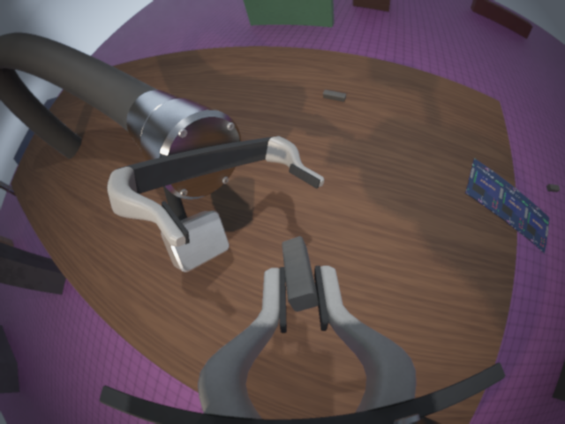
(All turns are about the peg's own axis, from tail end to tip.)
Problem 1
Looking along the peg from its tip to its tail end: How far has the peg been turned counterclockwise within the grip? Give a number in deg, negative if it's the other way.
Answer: -19
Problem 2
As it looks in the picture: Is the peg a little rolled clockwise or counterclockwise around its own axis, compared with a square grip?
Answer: counterclockwise
